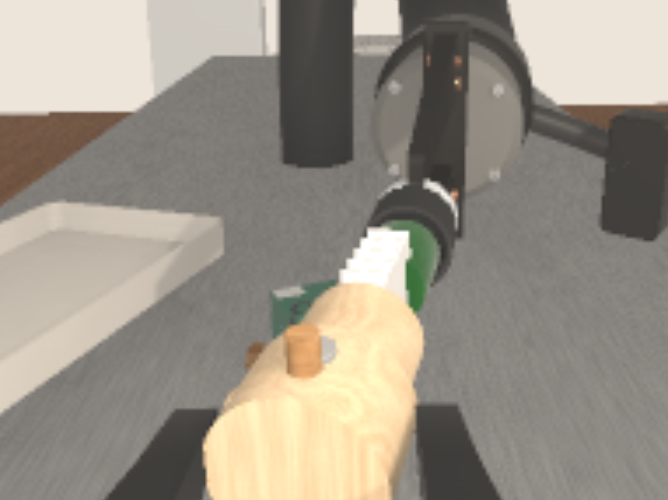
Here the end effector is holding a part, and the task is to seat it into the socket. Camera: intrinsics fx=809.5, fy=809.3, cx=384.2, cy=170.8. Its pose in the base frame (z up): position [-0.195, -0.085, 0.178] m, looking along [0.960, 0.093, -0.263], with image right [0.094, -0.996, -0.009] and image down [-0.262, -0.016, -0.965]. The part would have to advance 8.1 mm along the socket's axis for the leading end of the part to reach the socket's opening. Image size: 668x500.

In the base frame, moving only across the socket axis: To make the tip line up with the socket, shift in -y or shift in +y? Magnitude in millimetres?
+y, 0.9 mm
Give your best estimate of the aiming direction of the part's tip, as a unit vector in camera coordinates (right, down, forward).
[0.23, -0.35, 0.91]
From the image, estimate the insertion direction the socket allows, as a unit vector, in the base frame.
[1.00, -0.05, 0.02]
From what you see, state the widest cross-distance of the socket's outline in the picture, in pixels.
77 px
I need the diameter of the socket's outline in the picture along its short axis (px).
70 px
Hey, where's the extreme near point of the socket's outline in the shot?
(417, 215)
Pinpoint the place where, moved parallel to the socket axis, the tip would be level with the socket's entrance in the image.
(409, 238)
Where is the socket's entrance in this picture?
(406, 250)
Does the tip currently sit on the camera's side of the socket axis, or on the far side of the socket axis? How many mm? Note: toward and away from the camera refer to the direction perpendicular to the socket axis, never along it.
camera's side, 3.3 mm
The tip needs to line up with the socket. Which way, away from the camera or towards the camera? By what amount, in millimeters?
away, 3.3 mm
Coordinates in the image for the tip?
(405, 250)
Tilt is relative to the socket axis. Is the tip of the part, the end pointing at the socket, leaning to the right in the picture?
Yes
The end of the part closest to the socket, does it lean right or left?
It leans right.
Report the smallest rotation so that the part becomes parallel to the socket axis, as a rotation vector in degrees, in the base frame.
[0, 4, 5]
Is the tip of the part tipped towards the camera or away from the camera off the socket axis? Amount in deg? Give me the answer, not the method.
towards, 5 degrees
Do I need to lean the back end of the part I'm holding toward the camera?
Yes.
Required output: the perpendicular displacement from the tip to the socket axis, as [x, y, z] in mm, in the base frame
[0.1, 0.9, -3.2]
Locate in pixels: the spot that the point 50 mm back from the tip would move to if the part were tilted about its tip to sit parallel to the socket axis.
(371, 355)
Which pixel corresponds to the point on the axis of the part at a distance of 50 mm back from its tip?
(347, 370)
